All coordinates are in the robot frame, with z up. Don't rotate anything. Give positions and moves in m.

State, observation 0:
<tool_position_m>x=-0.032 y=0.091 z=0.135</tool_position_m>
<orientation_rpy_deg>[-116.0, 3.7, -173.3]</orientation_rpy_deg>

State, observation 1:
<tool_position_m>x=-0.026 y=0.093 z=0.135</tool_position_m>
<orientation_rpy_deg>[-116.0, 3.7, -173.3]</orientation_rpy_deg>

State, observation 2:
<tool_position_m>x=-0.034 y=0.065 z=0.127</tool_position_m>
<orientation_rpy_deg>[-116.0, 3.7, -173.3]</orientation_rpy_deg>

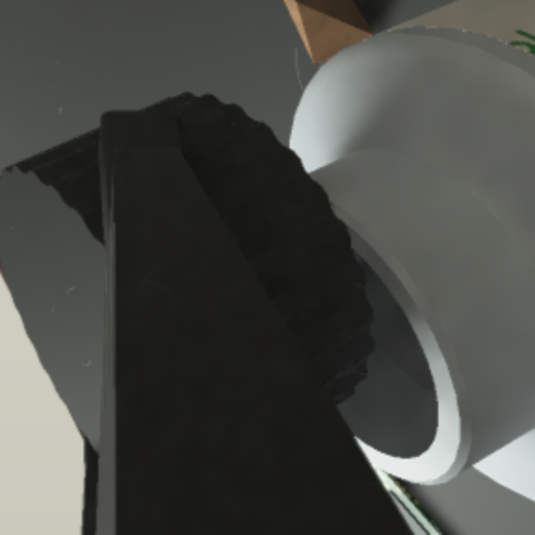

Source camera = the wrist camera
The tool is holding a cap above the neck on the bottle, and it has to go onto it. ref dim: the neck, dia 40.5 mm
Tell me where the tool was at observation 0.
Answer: x=-0.032 y=0.091 z=0.135
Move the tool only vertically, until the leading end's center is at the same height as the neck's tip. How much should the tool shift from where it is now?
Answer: x=0.000 y=0.000 z=-0.003
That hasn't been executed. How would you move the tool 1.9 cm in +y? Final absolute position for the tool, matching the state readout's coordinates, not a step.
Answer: x=-0.034 y=0.084 z=0.127
